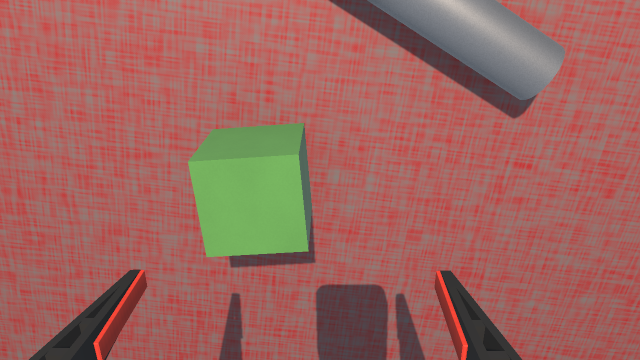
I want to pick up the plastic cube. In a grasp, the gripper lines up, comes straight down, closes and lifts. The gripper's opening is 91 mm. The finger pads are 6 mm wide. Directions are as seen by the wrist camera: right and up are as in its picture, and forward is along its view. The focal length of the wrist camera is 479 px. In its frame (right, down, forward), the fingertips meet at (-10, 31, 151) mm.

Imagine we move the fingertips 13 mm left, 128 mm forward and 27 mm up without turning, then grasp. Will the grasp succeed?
Yes.
